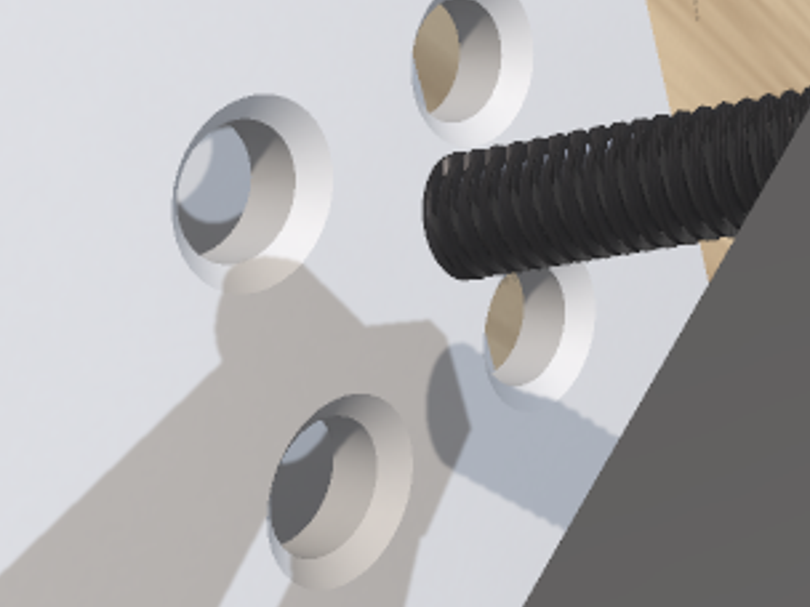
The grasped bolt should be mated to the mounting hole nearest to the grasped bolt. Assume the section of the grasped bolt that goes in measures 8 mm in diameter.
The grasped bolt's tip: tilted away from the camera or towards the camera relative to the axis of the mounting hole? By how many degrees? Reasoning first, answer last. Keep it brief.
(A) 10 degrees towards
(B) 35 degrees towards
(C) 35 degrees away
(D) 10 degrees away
If it were straight, the grasped bolt would be seen about 47° from end-on
It's seen about 57° from end-on
Its rear end leans 57 - 47 = 10° away from the camera, so its tip points towards the camera
=> A

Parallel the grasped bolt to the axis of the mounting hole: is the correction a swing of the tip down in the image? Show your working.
Tip at [457, 217]
20 mm back along its center line: [756, 165]
If it were straight, that would be at [725, 247]
The difference has a component of 86.0 px up in the image
At about 18.0 px/mm, that's 86.0 / 18.0 = 4.8 mm
Its rear end leans asin(4.8 / 20) = 14° that way, so its tip points down in the image
=> no

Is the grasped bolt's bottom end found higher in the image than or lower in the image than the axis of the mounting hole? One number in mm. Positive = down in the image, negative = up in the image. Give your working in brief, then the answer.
Tip at [457, 217], mounting hole at [256, 193]
Gap along the axis ≈ 17.7 mm
Pushed straight in, it lands at [255, 194]
Its miss has a component of 1.5 px down in the image
Scale that way ≈ 15.71 px/mm
Offset = 1.5 / 15.71 = 0.1 mm
=> 0.1

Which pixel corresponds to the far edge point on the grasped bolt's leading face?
[492, 223]

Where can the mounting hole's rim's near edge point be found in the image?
[196, 186]

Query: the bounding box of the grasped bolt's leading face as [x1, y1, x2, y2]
[420, 154, 492, 280]

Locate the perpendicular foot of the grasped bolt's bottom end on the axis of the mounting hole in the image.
[457, 215]

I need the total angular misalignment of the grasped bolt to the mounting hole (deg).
17

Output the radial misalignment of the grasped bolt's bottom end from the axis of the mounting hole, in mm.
0.1
